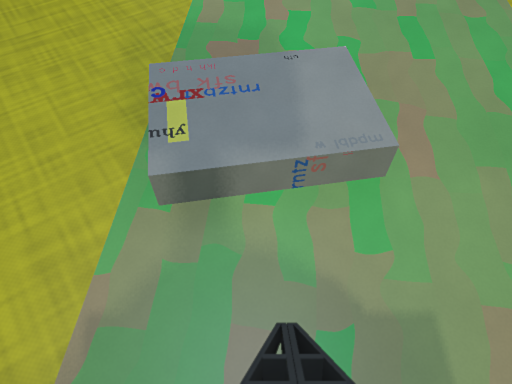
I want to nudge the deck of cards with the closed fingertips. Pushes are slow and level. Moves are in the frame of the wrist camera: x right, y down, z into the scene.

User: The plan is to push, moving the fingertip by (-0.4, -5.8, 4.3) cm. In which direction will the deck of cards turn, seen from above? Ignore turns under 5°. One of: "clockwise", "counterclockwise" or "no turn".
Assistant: no turn
